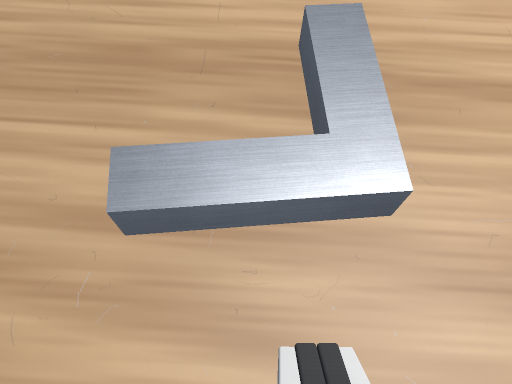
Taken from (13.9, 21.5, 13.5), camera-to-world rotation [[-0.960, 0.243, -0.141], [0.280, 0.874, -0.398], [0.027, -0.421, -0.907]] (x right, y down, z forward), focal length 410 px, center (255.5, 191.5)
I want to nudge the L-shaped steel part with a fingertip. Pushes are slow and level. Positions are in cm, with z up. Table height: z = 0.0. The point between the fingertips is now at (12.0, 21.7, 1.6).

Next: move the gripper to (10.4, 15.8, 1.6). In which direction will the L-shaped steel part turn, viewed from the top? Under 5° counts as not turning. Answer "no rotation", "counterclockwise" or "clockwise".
no rotation
